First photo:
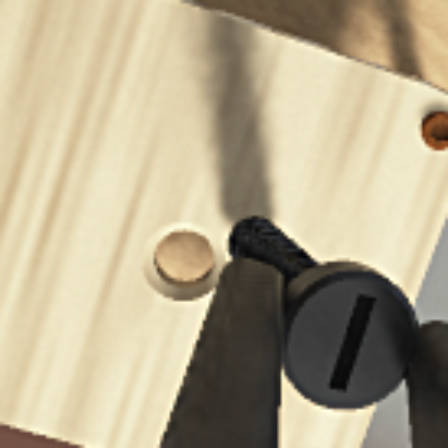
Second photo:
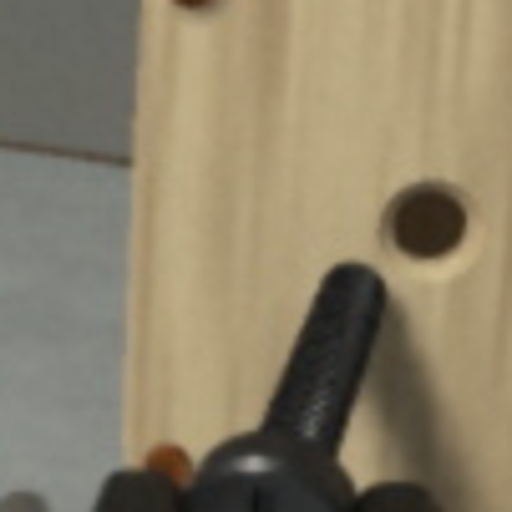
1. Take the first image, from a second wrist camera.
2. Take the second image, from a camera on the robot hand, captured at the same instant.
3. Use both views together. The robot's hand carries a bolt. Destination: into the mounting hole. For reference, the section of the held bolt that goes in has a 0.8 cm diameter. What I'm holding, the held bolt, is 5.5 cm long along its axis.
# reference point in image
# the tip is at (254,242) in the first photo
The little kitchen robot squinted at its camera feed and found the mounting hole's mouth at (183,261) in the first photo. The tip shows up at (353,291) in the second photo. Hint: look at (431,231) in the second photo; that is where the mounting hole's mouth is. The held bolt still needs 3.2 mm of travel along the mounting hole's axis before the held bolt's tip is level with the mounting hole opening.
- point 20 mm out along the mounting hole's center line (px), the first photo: (176,306)
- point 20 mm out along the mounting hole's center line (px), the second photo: (444,276)
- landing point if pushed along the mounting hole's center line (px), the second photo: (353,284)
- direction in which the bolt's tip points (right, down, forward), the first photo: [-0.28, -0.15, 0.95]

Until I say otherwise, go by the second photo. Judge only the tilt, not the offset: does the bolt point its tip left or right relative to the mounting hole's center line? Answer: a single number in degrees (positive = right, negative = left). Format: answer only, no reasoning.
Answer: 9

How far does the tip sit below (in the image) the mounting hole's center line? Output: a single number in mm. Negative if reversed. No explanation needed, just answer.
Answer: 6
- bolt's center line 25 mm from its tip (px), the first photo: (290,280)
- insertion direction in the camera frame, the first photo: [-0.10, -0.24, 0.97]
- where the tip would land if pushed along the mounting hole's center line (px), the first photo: (254,236)

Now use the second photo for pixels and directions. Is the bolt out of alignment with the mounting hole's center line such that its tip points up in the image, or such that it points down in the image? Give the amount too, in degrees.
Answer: up, 7°

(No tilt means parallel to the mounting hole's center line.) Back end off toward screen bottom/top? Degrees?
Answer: Toward screen bottom, 7°
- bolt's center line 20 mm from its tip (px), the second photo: (326,366)
